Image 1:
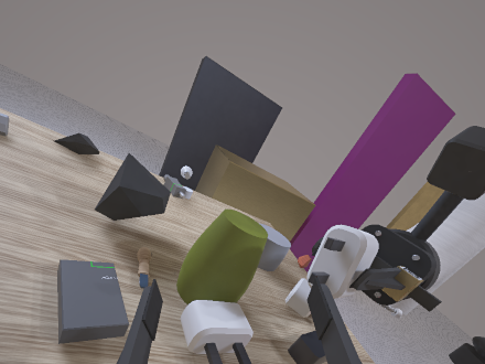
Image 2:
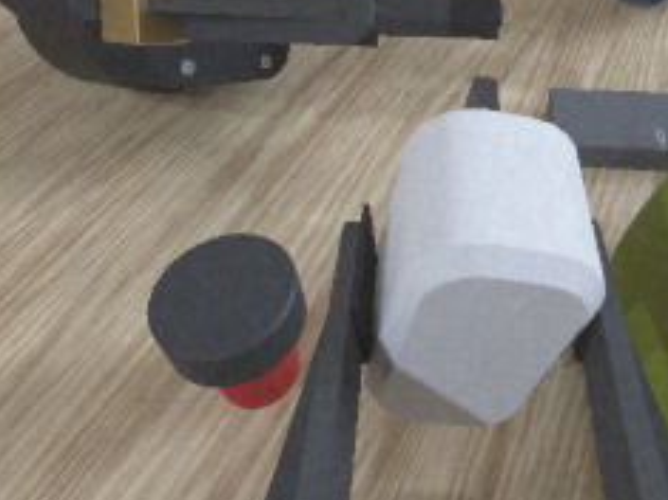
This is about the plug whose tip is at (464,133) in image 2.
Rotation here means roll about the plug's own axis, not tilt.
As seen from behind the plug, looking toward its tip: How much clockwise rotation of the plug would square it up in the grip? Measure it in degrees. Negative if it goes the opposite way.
-15
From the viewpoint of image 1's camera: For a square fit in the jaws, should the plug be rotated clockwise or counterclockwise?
clockwise
